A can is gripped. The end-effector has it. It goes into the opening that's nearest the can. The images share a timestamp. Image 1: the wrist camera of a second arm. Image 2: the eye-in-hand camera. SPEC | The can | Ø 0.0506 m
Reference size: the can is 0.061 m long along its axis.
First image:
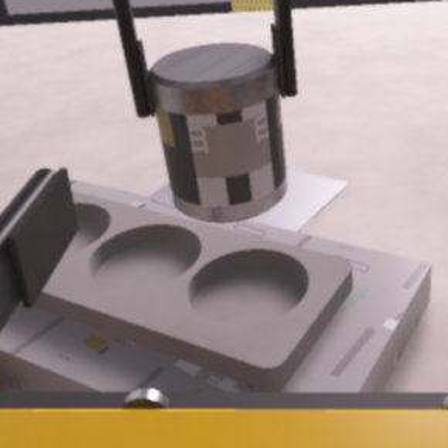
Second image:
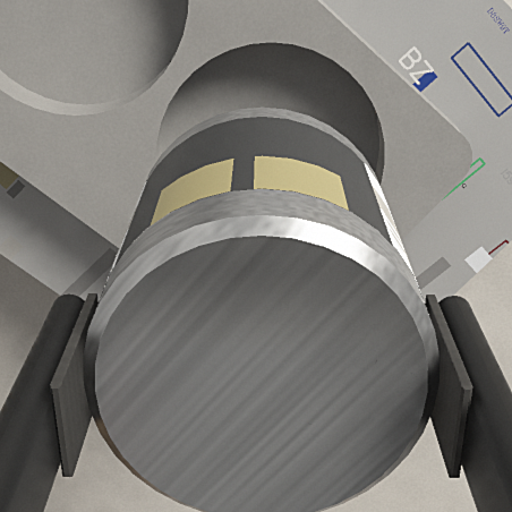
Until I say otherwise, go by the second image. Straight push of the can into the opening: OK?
Yes. It's lined up and straight, so guide it straight in.
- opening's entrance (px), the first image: (248, 283)
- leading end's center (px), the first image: (231, 194)
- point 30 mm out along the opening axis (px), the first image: (241, 231)
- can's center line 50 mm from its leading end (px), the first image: (215, 87)
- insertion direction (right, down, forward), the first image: [0.06, 0.86, 0.51]
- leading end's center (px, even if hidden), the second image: (262, 229)
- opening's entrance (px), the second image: (270, 161)
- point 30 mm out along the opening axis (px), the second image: (271, 201)
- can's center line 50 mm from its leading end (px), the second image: (261, 351)
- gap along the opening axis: 49.7 mm
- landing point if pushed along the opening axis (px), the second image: (262, 158)
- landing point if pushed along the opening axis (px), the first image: (243, 283)
